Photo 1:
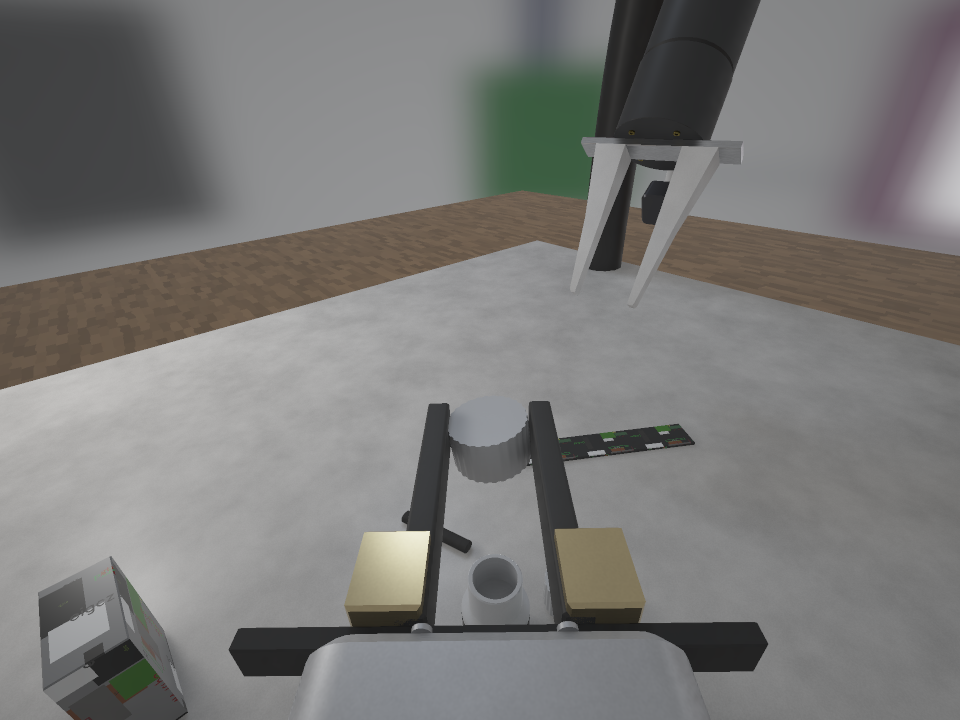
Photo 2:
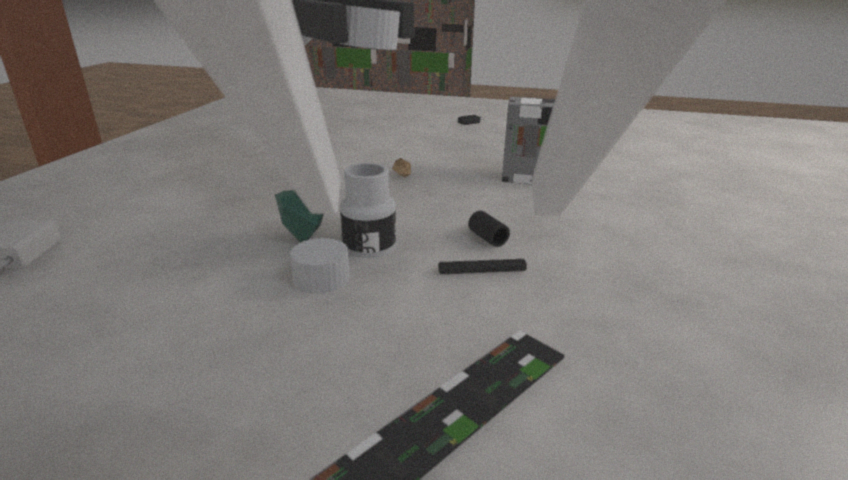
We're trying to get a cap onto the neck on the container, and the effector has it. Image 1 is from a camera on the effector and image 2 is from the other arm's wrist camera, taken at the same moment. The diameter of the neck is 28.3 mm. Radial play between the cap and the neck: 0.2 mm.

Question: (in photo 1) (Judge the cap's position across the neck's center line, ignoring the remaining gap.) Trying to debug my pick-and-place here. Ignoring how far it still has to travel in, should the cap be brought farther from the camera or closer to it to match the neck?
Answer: Closer
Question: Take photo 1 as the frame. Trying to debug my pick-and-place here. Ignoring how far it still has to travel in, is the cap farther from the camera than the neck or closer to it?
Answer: Farther
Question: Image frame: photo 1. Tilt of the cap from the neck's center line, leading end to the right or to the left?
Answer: right
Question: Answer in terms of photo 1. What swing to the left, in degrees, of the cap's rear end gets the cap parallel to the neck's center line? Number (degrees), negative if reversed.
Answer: -7
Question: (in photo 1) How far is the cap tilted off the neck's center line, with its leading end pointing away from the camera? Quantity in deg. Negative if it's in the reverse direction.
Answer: 0
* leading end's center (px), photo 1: (493, 454)
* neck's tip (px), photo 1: (495, 577)
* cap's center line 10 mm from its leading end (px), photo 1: (489, 436)
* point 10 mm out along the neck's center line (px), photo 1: (494, 565)
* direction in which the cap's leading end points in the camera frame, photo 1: [0.16, 0.85, 0.51]
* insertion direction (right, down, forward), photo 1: [0.03, 0.86, 0.51]
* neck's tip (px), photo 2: (366, 169)
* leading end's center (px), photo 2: (366, 45)
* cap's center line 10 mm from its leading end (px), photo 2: (367, 26)
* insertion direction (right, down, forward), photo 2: [-0.01, 0.89, 0.46]
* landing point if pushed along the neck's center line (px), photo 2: (371, 173)
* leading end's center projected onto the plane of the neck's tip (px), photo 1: (495, 565)
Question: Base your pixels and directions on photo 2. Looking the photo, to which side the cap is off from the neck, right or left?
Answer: Right
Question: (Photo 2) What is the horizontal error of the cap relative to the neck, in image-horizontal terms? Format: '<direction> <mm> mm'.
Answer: right 3.2 mm
